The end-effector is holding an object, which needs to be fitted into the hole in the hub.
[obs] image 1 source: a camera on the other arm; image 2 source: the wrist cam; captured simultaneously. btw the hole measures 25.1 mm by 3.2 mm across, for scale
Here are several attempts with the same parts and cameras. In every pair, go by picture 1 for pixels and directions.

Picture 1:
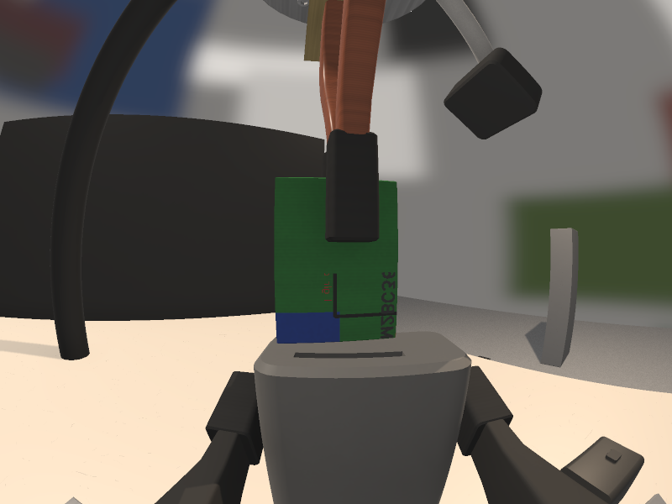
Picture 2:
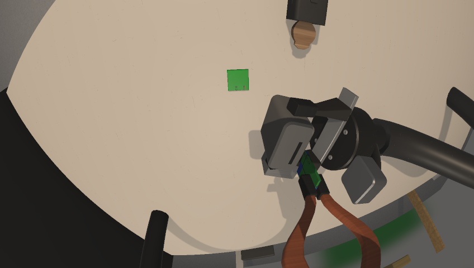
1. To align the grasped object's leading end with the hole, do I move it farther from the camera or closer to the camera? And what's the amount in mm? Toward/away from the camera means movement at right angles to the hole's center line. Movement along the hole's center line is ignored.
6.0 mm farther

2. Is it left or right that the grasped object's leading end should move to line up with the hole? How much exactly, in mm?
2.6 mm right

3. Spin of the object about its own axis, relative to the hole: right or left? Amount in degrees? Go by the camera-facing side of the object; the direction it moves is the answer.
8° right

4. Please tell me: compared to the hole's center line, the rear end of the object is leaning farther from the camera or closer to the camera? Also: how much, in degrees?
2° closer

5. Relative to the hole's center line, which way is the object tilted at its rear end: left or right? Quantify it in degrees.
0°

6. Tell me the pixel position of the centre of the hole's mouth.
[349, 355]

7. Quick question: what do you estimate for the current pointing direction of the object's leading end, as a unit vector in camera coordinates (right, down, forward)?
[0.00, 1.00, 0.02]

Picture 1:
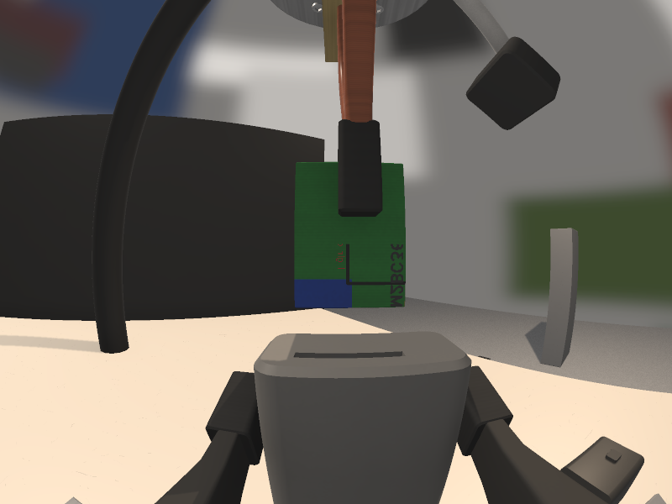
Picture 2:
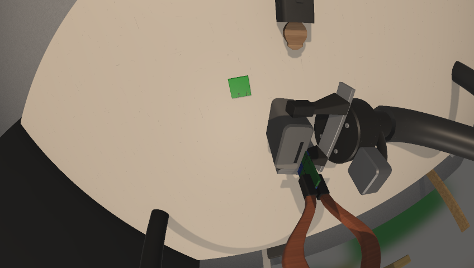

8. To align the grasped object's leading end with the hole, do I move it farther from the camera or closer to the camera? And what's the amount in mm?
0.0 mm

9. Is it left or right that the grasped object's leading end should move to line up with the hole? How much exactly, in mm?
0.0 mm

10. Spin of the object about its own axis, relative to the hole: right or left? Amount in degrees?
0°

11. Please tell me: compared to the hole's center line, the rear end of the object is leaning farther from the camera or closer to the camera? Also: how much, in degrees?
0°

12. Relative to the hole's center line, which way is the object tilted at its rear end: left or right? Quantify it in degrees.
0°

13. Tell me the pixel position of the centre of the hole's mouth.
[349, 355]

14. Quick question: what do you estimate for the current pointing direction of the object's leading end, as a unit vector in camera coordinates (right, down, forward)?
[0.00, 1.00, -0.01]

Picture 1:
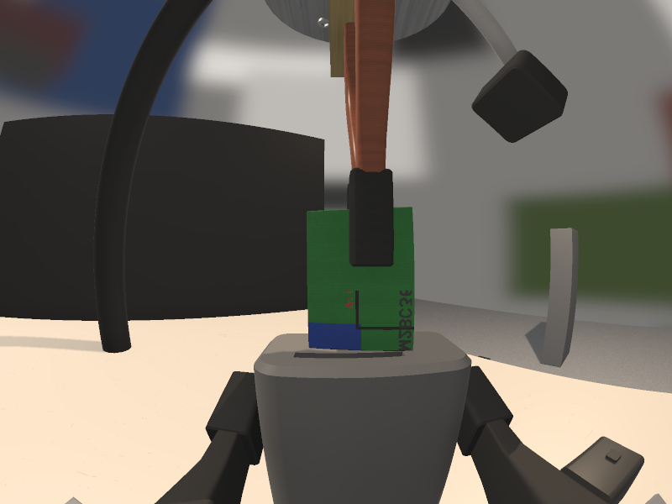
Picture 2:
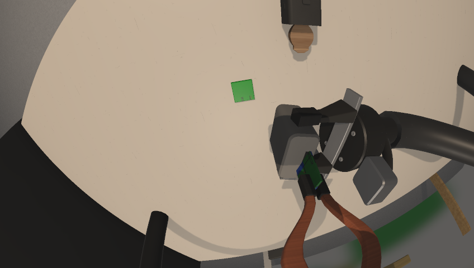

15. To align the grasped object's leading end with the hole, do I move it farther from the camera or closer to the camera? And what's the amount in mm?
1.2 mm closer

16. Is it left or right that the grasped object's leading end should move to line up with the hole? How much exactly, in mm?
2.4 mm left

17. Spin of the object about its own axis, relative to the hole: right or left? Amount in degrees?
11° left

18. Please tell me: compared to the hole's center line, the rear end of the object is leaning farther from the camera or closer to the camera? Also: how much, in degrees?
2° farther

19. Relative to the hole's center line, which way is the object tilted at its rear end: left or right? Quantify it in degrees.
1° left

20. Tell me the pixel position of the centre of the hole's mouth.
[349, 355]

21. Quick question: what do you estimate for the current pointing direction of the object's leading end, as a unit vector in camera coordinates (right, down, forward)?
[0.01, 1.00, -0.05]

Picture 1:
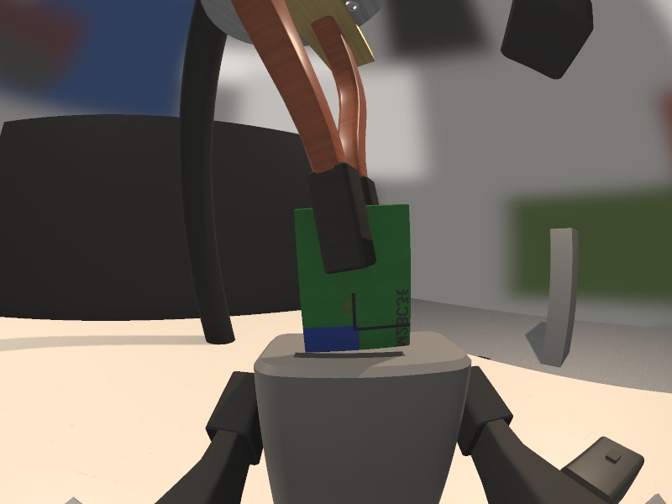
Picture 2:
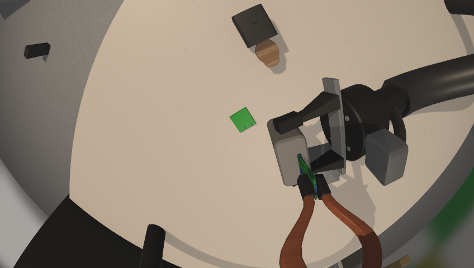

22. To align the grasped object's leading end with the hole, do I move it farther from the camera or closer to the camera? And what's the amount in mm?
1.5 mm closer

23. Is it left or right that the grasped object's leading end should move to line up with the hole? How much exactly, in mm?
1.8 mm left

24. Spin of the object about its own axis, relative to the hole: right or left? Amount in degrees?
1° right

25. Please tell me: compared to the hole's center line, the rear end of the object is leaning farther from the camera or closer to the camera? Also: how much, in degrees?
7° closer

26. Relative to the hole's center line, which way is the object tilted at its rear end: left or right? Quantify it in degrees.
3° left

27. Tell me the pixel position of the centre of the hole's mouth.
[349, 355]

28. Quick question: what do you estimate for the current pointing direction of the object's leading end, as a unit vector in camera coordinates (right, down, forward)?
[0.05, 0.99, 0.11]

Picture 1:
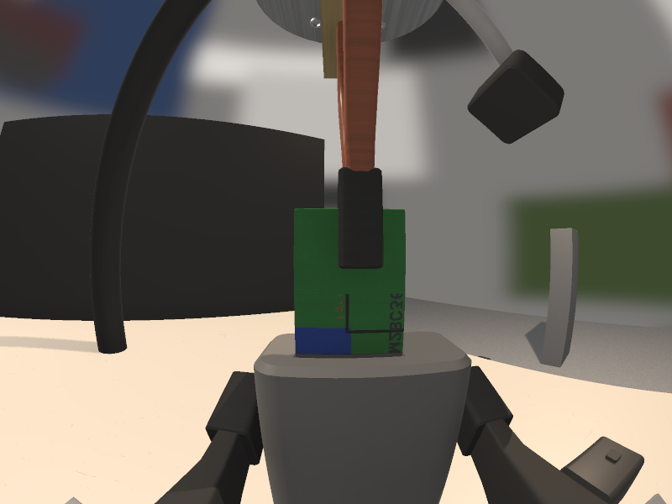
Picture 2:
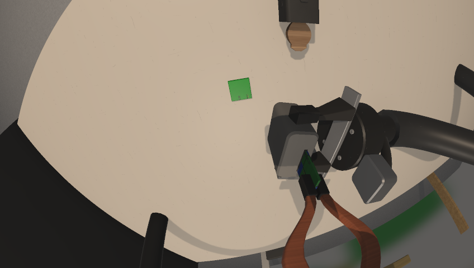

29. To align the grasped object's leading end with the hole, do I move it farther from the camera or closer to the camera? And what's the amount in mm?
0.2 mm farther

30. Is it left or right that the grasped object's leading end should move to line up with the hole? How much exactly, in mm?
0.1 mm right

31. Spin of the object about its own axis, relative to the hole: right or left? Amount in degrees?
0°

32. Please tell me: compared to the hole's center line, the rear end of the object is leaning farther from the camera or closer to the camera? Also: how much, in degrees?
0°

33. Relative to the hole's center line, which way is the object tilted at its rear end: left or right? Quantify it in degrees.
0°

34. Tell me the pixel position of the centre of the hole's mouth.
[349, 355]

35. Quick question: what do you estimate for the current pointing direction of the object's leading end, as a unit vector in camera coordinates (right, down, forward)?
[0.00, 1.00, -0.01]
